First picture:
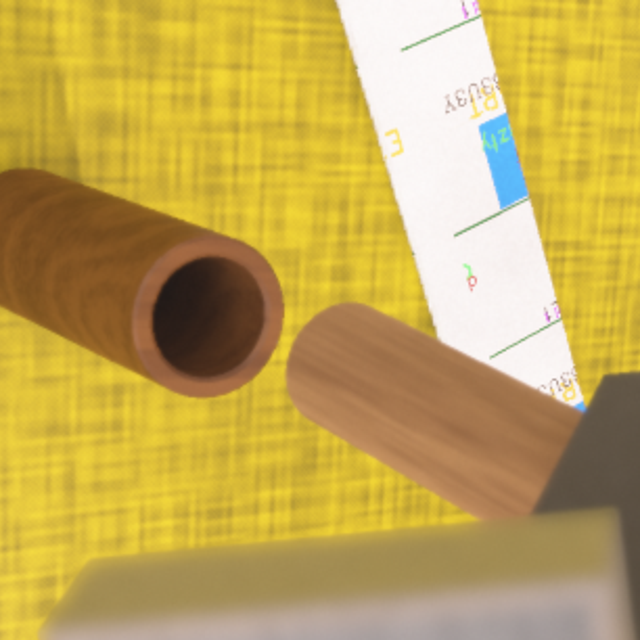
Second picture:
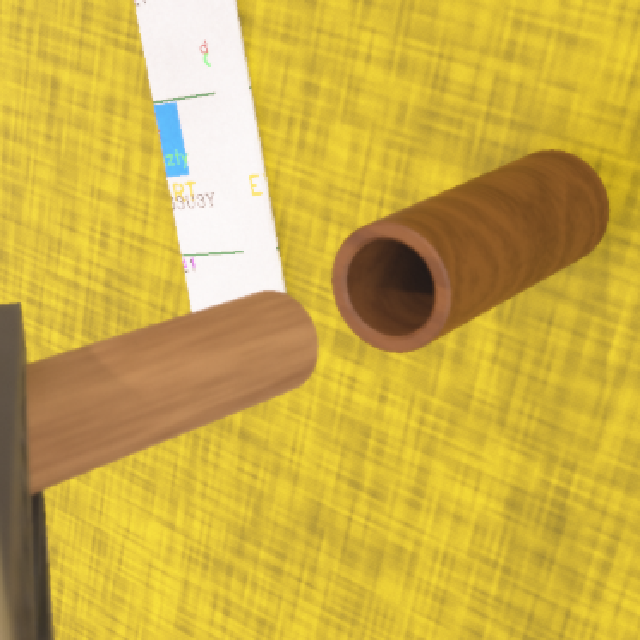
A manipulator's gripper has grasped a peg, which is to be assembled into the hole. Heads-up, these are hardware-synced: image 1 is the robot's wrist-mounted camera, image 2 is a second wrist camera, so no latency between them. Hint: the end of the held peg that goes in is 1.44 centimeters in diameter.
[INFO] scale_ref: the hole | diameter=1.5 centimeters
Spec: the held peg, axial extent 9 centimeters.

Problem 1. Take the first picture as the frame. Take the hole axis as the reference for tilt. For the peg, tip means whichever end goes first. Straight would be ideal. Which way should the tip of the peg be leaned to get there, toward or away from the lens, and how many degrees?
Away from the lens, 2.8°

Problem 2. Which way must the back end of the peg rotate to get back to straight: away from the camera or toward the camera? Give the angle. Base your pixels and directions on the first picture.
Toward the camera, 2.8°

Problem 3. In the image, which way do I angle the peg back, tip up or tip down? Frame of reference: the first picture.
Tip down

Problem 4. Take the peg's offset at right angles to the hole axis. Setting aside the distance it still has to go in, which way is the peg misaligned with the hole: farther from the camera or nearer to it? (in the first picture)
Farther

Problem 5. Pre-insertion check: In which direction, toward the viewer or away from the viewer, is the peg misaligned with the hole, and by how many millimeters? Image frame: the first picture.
Away from the viewer, 0.9 mm
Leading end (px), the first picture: [342, 364]
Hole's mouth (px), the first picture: [211, 318]
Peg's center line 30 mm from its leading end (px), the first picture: [500, 449]
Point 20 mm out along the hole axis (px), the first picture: [294, 353]
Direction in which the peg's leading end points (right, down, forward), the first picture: [-0.66, -0.34, 0.67]
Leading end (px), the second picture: [274, 341]
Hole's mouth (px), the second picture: [388, 289]
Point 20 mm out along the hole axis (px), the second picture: [315, 324]
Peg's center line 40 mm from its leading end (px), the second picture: [86, 408]
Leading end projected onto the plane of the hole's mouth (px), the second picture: [380, 289]
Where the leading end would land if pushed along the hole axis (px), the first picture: [221, 313]
